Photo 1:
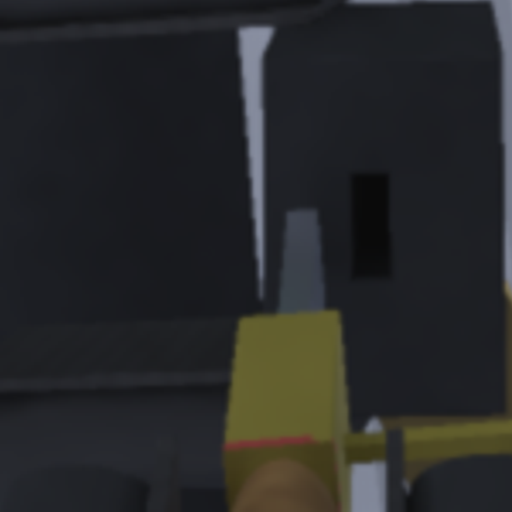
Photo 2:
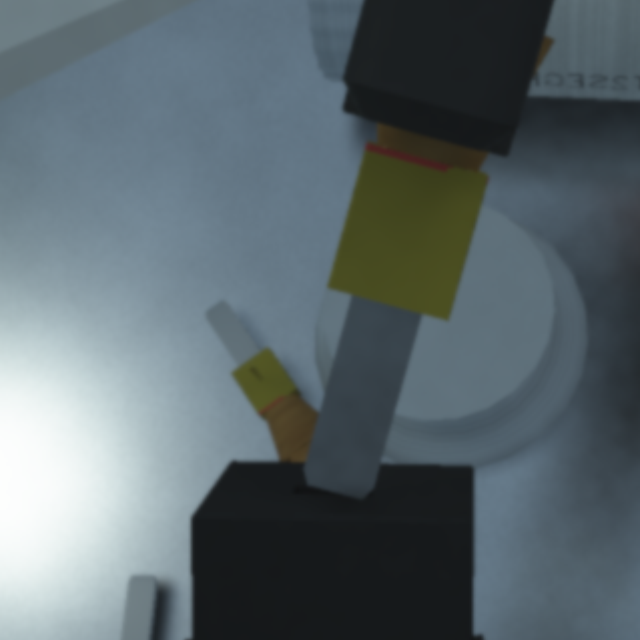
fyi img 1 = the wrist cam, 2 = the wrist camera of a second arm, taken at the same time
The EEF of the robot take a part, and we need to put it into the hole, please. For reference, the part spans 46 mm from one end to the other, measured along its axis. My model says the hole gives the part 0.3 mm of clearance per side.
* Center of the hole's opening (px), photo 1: (370, 227)
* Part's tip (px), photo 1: (306, 243)
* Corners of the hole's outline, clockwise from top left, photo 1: (351, 175), (389, 175), (390, 279), (351, 279)
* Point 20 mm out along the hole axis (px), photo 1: (358, 337)
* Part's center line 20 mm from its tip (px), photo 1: (290, 475)
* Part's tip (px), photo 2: (335, 489)
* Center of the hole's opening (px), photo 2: (333, 489)
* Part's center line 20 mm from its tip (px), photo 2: (411, 215)
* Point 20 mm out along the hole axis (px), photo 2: (332, 215)
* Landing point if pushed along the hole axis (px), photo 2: (335, 504)
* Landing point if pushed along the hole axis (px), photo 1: (307, 238)
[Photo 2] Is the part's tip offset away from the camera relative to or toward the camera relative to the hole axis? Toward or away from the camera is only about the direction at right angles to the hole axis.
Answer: Toward
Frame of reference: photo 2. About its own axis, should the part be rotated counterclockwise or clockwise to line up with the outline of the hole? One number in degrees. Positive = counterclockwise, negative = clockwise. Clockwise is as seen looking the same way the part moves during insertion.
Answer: -3
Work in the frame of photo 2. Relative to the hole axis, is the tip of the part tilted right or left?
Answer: Left
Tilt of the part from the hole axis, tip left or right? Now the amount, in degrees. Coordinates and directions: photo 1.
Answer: Left, 1°
